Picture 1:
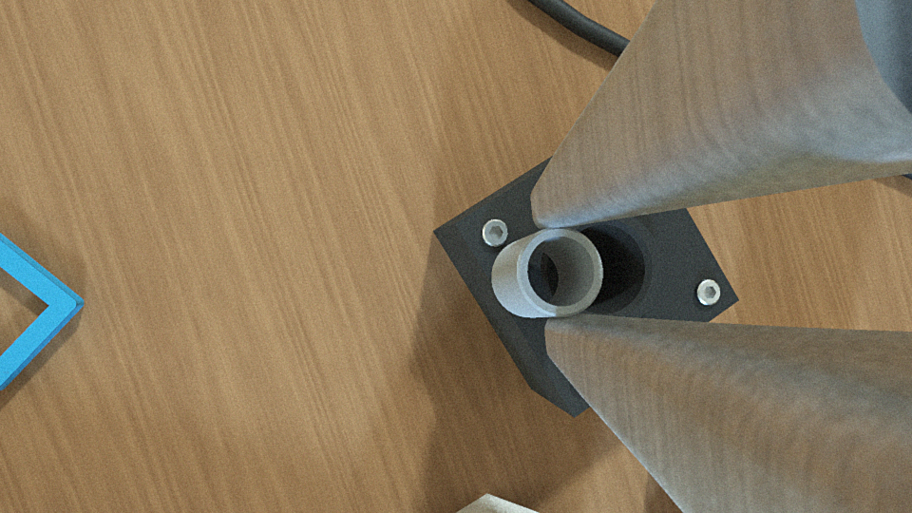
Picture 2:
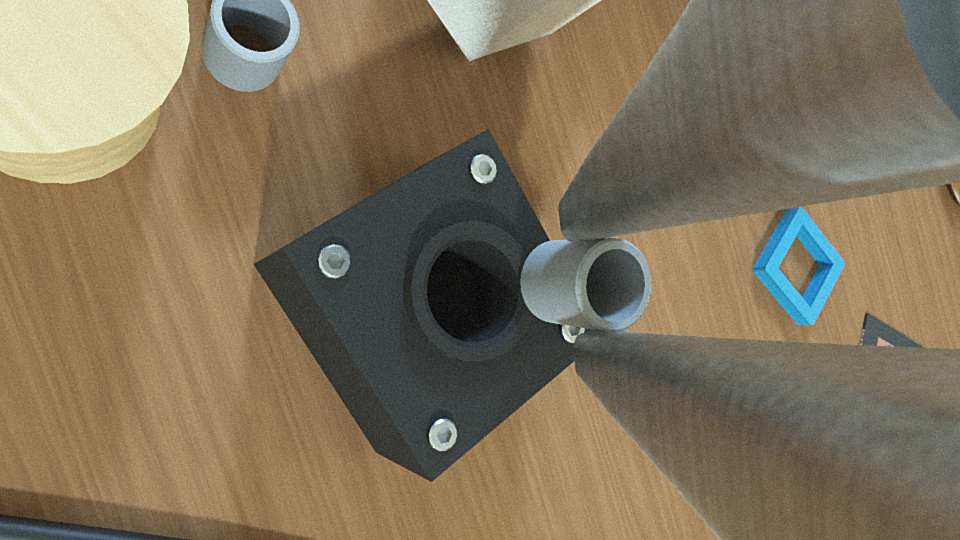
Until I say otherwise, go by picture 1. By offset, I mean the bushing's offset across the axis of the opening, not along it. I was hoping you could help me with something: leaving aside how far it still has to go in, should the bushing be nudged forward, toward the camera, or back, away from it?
back

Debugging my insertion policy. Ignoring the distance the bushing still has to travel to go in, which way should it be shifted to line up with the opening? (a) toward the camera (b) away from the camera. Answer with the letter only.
b

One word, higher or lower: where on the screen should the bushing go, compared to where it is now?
higher

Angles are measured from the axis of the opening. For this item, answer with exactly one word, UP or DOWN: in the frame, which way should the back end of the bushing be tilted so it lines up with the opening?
DOWN

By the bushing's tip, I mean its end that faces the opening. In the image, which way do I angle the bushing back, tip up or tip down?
Tip up

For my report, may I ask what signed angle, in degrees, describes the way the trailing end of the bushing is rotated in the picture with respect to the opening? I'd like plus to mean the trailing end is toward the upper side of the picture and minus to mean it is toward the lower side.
+5°
